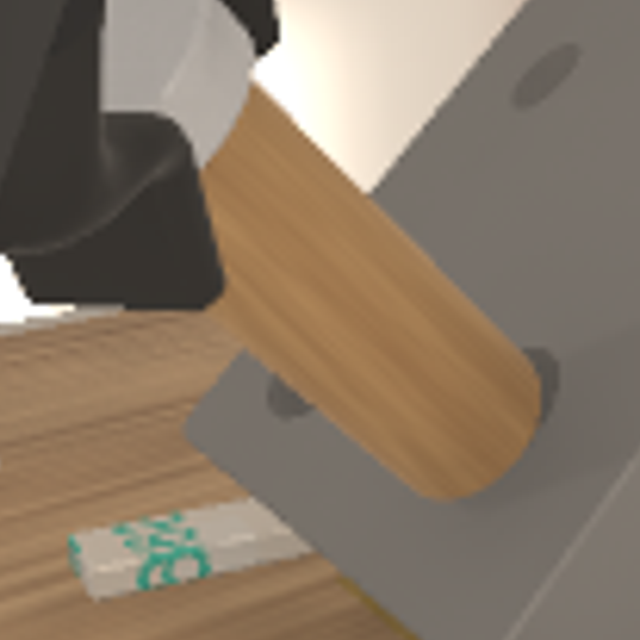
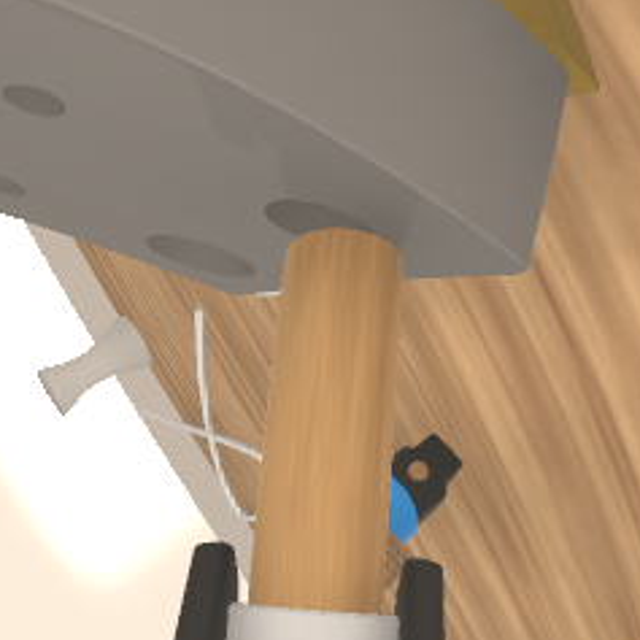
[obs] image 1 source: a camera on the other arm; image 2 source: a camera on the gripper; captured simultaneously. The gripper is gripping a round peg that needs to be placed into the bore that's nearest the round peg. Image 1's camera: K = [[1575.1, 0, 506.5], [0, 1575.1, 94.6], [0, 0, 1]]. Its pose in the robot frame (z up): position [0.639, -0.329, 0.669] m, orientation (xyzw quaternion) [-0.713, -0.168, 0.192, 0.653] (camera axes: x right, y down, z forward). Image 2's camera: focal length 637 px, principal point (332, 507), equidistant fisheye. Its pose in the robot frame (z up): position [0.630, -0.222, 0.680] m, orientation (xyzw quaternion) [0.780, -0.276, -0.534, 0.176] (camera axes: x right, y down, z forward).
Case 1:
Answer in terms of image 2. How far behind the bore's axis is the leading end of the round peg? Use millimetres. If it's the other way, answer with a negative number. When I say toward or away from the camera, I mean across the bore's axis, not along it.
-2.9

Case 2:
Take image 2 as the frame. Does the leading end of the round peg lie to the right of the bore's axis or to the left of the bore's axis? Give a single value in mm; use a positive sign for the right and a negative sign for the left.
5.1

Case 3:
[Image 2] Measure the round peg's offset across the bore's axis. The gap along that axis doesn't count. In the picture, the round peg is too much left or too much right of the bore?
Too much right

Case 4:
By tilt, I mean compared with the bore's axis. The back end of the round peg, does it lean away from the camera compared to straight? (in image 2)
No

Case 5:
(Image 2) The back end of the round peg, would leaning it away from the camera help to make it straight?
Yes

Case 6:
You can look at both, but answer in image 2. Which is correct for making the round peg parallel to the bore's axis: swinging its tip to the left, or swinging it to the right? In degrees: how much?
right, 10°

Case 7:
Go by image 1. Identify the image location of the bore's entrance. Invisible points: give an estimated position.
(494, 416)

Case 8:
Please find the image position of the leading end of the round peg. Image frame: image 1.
(466, 419)

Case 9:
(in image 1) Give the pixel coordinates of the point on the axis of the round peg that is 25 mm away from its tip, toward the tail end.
(329, 293)

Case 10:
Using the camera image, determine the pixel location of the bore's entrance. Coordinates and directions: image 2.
(320, 225)

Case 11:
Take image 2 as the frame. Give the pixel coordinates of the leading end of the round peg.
(344, 260)

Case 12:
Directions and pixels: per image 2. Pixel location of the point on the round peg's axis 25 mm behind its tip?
(330, 414)

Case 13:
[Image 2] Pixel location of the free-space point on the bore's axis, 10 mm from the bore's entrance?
(302, 283)

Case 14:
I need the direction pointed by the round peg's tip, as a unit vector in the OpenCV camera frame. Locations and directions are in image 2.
[0.08, -0.99, 0.15]

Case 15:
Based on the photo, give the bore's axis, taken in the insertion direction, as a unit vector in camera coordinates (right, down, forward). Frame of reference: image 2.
[0.28, -0.96, -0.08]

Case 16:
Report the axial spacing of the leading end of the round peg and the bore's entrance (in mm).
5.4 mm

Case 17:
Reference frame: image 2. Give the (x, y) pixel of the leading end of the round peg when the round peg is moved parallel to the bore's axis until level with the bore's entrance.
(353, 229)

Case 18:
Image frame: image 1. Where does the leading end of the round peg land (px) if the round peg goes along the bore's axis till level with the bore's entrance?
(500, 449)
